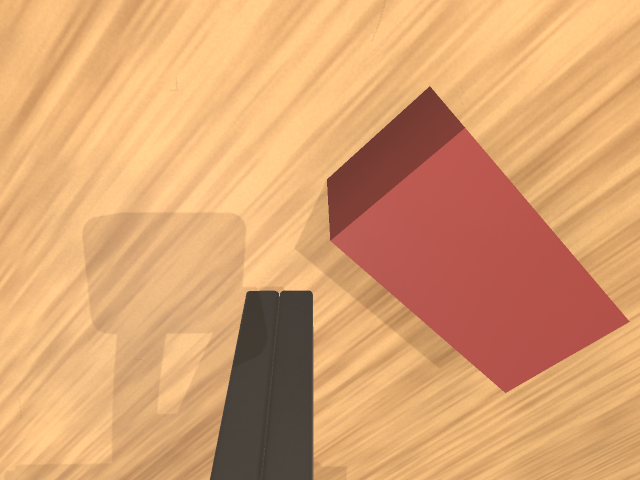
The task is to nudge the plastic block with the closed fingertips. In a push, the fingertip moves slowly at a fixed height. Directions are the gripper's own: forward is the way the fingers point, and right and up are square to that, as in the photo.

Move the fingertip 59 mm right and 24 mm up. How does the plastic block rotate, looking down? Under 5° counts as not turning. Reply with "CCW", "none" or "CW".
CW

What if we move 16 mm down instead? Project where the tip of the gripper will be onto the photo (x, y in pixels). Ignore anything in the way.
[283, 360]

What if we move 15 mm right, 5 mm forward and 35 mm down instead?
[331, 391]

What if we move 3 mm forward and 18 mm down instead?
[284, 356]

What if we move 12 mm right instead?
[324, 318]

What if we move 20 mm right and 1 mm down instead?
[350, 320]

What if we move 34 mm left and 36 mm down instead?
[181, 405]
